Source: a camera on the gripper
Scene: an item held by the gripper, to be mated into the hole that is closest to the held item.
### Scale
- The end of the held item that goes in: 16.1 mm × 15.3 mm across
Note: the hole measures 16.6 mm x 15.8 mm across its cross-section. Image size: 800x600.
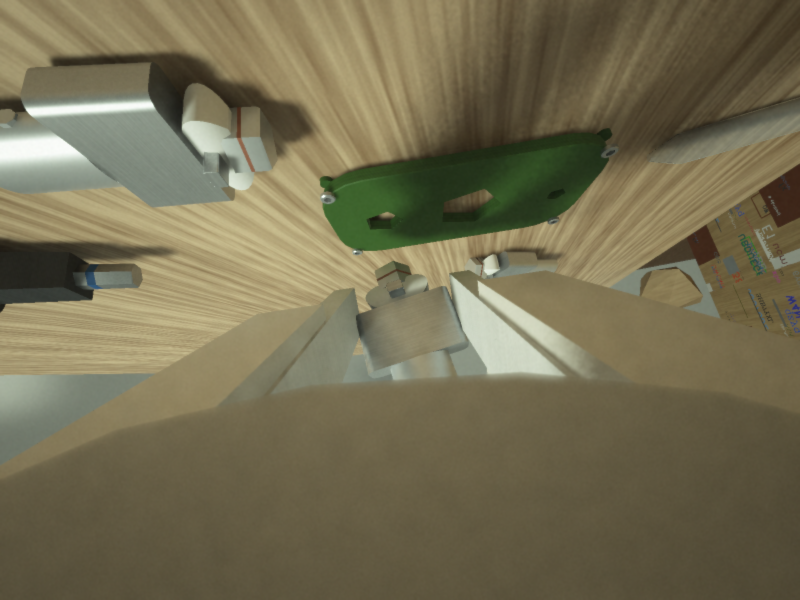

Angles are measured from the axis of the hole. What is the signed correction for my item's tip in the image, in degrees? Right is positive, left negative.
9°

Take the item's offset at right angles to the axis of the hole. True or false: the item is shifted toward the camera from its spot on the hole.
False

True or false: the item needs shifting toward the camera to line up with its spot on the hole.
True

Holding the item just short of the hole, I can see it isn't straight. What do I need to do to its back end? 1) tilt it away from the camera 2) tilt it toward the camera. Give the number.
1

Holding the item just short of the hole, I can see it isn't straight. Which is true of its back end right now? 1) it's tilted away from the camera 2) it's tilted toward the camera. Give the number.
2
